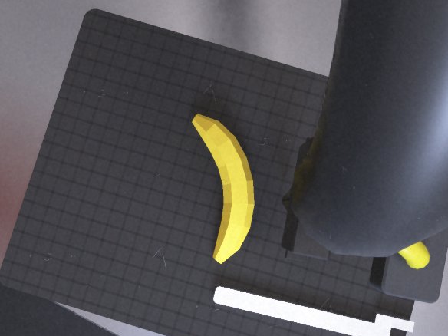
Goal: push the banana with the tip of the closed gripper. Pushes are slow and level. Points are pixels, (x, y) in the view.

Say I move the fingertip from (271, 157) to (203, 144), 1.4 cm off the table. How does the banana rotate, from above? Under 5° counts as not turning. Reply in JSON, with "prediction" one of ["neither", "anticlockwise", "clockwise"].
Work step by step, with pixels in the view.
In the view, it goes mostly left.
The center of mass is at (230, 184).
The push's line passes above the center of mass.
Pushing left, above the center of mass, turns it counterclockwise.
Answer: {"prediction": "anticlockwise"}
